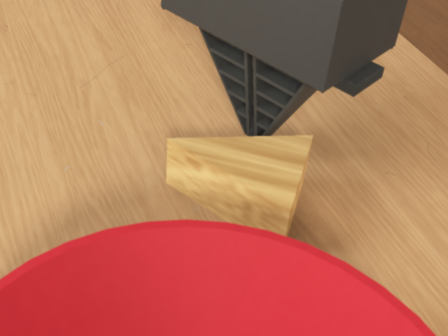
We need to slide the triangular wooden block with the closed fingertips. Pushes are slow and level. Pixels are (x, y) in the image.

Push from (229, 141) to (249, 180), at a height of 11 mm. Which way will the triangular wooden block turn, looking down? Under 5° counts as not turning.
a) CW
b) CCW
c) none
c
